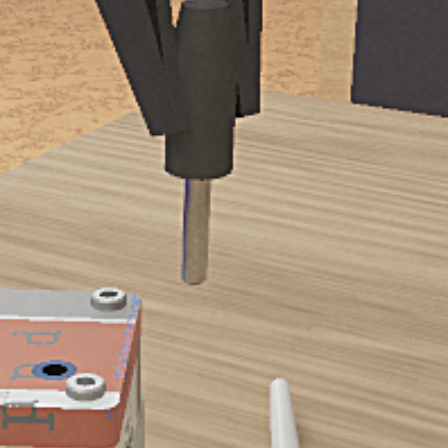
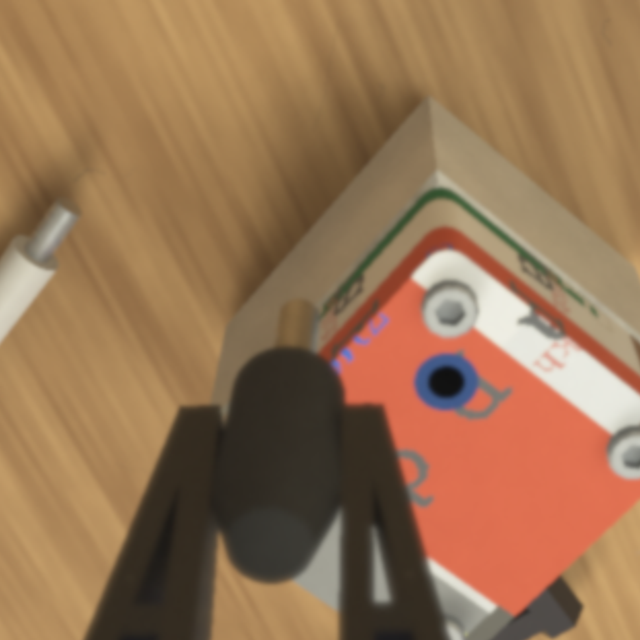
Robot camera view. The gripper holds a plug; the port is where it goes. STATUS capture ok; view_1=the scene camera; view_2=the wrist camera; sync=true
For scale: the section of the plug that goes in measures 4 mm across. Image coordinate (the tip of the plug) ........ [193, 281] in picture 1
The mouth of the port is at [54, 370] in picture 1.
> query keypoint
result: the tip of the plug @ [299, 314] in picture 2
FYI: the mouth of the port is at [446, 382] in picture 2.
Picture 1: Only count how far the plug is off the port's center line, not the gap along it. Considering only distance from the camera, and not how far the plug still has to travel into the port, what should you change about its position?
Move it farther from the camera

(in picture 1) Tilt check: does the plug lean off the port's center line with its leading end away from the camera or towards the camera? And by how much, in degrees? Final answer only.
1° away

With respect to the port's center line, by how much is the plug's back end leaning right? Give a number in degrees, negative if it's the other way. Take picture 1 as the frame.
1
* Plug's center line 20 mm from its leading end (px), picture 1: [198, 155]
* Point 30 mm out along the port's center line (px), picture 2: [460, 527]
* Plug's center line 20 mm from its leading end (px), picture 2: [287, 408]
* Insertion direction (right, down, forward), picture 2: [-0.02, -0.45, 0.89]
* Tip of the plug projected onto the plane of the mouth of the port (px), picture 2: [306, 247]
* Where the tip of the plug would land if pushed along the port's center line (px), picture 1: [192, 382]

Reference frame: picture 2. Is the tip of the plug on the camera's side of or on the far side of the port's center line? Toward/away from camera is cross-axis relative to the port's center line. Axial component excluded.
Camera's side

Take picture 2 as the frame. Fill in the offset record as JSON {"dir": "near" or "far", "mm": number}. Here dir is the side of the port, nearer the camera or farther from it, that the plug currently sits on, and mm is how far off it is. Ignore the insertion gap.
{"dir": "near", "mm": 17}
